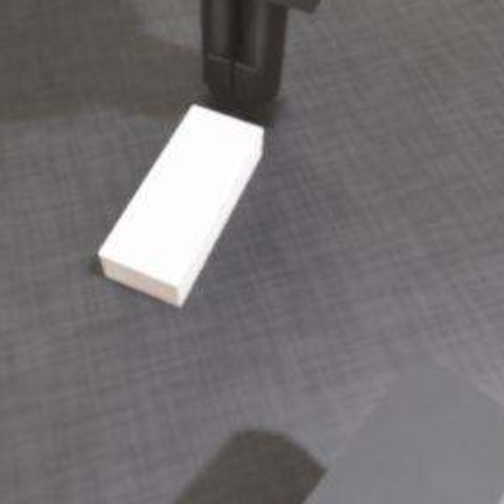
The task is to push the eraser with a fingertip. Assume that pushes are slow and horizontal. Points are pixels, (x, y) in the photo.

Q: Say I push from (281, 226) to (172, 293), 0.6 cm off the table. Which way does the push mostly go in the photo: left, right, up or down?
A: left

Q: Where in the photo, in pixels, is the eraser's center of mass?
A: (187, 200)

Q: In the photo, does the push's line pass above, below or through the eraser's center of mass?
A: Below it

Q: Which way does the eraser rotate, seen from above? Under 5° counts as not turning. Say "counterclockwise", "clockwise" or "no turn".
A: clockwise
